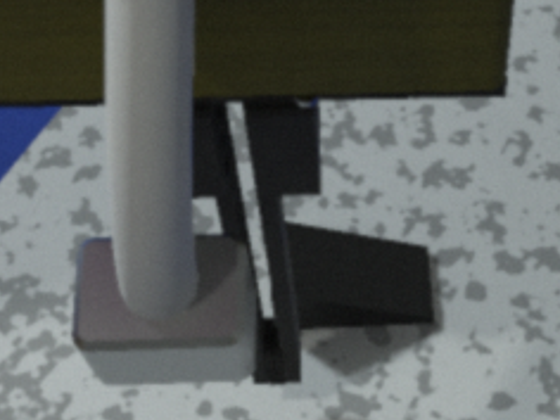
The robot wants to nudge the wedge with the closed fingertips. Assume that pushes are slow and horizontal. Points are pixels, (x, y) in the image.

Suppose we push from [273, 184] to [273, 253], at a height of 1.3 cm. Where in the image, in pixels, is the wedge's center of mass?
[333, 278]

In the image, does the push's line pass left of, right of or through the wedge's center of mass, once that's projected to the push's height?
Left of it

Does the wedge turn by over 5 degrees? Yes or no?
Yes
